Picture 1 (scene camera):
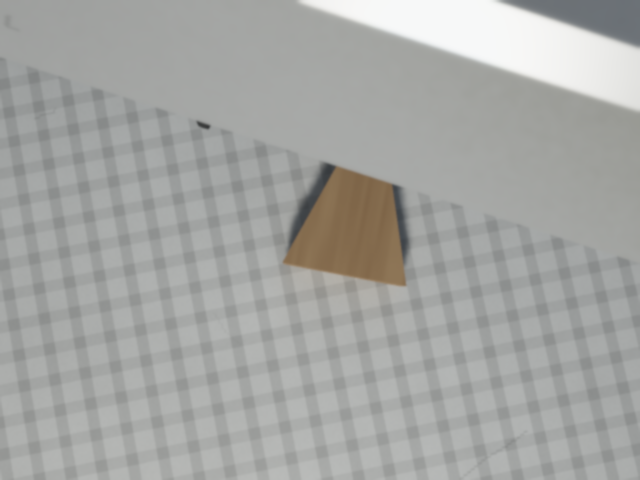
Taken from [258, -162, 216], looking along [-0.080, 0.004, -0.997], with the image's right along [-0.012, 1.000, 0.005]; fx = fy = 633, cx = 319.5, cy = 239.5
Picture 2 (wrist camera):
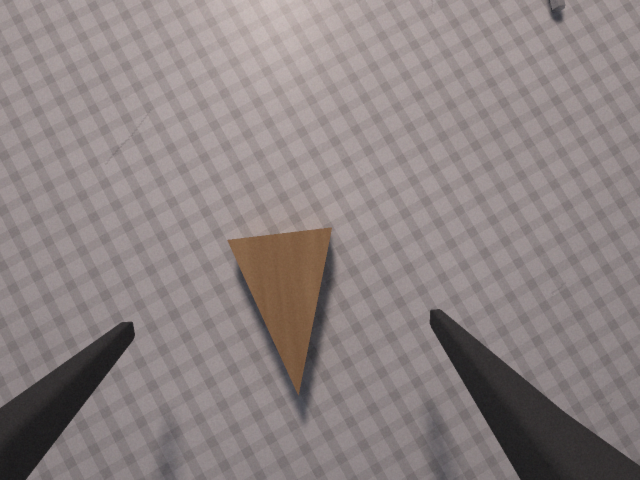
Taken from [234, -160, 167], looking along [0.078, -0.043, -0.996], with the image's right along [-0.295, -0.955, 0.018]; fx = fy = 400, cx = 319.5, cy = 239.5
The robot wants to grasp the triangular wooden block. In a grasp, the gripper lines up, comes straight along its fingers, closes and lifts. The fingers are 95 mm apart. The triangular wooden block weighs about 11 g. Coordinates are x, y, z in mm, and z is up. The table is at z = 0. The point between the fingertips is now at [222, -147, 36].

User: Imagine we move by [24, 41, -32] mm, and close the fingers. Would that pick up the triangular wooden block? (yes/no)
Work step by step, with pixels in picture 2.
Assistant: Open fingertips: [54, 290] and [293, 281]
Their height above the table: 4 mm
Way in: a finger hits the triangular wooden block at [293, 299].
Answer: no

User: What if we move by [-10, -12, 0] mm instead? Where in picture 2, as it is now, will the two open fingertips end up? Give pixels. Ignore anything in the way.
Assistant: [180, 347] and [475, 335]

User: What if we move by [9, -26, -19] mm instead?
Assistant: [219, 278] and [472, 268]
